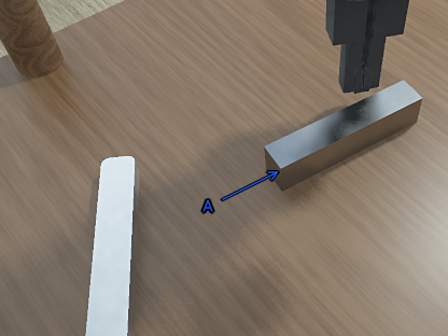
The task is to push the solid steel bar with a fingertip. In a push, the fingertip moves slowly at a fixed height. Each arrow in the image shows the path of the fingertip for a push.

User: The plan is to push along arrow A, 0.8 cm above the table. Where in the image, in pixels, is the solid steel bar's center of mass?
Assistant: (345, 133)

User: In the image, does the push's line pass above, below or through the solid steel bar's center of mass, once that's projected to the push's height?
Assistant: Through it

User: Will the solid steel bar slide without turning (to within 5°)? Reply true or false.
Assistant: true
